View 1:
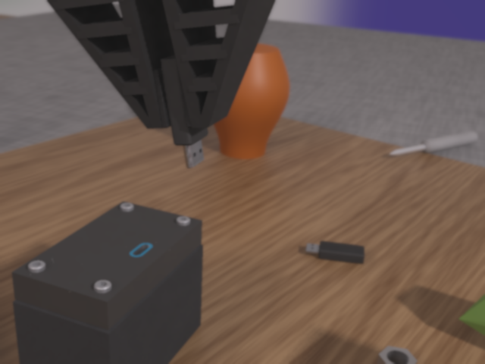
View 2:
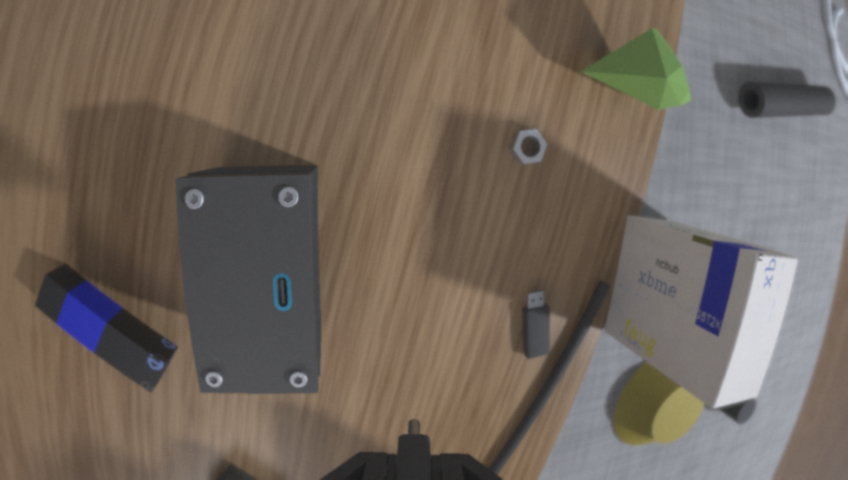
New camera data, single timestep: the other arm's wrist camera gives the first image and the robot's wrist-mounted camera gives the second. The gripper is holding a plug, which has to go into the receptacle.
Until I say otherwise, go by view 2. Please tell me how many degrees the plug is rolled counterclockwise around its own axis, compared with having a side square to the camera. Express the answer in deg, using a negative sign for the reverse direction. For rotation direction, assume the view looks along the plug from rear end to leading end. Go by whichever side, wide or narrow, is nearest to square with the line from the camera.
-0.3
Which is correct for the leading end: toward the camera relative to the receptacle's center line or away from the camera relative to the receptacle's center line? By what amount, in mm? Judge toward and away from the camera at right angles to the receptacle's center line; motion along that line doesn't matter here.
16.7 mm away
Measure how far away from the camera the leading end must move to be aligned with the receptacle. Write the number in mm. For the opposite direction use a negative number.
-16.7
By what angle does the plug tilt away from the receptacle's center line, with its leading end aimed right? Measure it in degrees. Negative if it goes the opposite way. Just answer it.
10.7
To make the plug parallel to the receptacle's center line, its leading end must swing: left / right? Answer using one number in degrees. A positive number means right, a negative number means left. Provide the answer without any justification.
-10.7
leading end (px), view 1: (195, 163)
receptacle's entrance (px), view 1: (141, 249)
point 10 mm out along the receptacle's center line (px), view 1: (140, 224)
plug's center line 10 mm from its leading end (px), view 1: (190, 129)
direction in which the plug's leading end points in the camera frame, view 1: [0.12, 0.94, 0.32]
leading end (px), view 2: (413, 434)
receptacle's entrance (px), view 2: (282, 292)
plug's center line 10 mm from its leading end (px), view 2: (413, 466)
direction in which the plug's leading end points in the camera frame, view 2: [-0.01, -0.22, 0.98]
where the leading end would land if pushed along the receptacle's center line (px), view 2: (387, 344)
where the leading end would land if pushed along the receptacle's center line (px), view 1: (192, 294)
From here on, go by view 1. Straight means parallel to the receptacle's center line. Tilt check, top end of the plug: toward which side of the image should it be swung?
Right
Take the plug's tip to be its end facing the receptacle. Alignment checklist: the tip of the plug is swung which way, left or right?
right
